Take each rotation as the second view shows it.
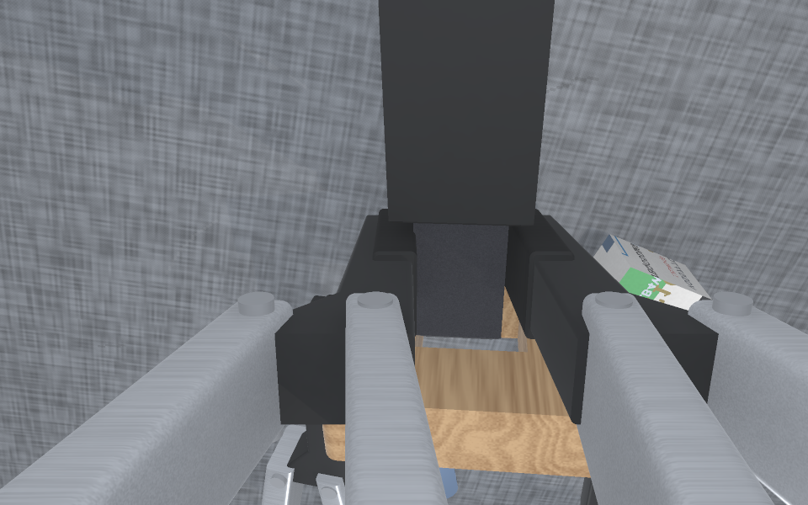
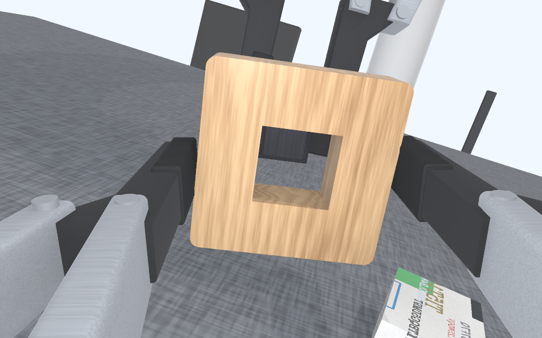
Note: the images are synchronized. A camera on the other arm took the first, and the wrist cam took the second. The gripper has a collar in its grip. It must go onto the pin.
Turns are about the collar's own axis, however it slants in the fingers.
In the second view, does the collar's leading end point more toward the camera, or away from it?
Away

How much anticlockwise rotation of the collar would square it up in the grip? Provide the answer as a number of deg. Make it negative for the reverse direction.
+7.9

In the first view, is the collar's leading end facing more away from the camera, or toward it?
Toward

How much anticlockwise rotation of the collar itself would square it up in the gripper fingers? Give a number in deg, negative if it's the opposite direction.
+7.9
